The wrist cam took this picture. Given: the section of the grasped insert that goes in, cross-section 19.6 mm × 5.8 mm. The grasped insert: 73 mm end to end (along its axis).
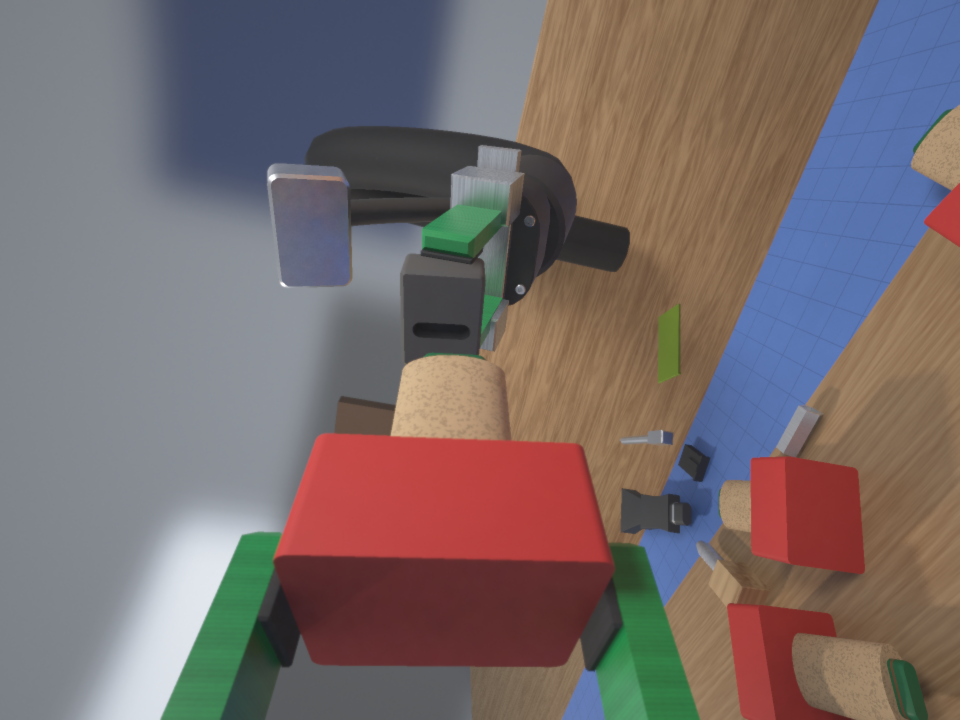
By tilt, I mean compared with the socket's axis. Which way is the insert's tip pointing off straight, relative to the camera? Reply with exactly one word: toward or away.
toward

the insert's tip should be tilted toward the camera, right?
no

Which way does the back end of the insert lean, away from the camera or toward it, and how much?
Away from the camera, 6 degrees.

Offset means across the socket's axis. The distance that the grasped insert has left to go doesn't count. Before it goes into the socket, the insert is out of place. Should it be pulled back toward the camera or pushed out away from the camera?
Pushed out

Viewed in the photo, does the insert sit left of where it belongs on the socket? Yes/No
No
